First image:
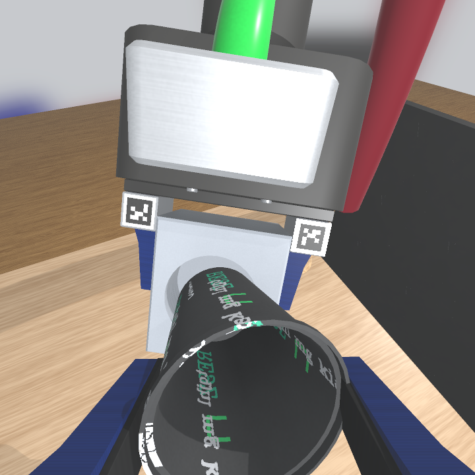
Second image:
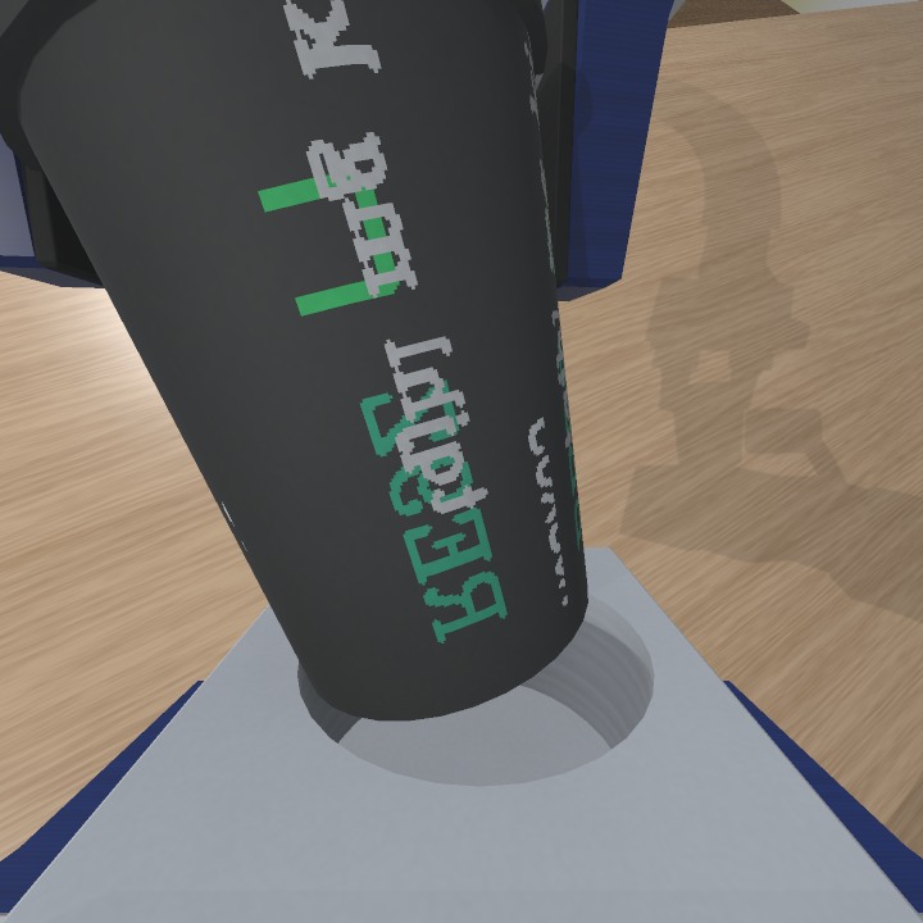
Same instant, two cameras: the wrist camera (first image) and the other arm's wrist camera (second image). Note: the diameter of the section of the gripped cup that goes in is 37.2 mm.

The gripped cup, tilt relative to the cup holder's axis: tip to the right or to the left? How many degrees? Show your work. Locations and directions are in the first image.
Tip at [217, 305]
50 mm back along its center line: [246, 392]
If it were straight, that would be at [197, 400]
The difference has a component of 45.6 px to the right
At about 3.86 px/mm, that's 45.6 / 3.86 = 11.8 mm
Its rear end leans asin(11.8 / 50) = 14° that way, so its tip points to the left
Answer: 14° left
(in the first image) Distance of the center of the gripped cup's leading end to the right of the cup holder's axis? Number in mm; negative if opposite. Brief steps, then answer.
Tip at [217, 305], cup holder at [211, 300]
Gap along the axis ≈ 5.1 mm
Pushed straight in, it lands at [218, 300]
Its miss has a component of 7.5 px to the right
Scale that way ≈ 2.05 px/mm
Offset = 7.5 / 2.05 = 3.7 mm
Answer: +3.7
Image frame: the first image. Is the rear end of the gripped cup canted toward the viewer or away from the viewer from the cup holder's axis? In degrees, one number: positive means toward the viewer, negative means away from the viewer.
+5
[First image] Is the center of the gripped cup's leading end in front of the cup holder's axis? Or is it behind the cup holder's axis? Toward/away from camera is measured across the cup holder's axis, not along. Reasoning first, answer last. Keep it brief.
The first image: tip at [217, 305], cup holder at [211, 300]
The second image: tip at [446, 606], cup holder at [474, 637]
Let g be the gap along the axis, d the offset away from the first image's camera, and s the offset to the right in the first image
s ≈ 3.6 mm
In the first image it looks 1.2 mm out along the axis: 0.46 g + 0.89 d - 0.03 s = 1.2
In the second image it looks 3.8 mm out along the axis: 0.85 g + 0.53 d + 0.04 s = 3.8
Solving: g = 5.0 mm, d = -1.1 mm
Answer: In front
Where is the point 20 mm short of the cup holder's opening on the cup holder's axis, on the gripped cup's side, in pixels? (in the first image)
[204, 323]
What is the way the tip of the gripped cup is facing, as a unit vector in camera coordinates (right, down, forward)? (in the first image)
[-0.23, -0.17, 0.96]
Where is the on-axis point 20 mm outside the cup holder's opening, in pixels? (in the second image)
[474, 496]
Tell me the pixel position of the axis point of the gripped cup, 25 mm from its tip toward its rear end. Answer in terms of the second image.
[394, 427]
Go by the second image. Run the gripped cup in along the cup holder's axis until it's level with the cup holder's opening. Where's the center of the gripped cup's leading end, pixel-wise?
[446, 640]
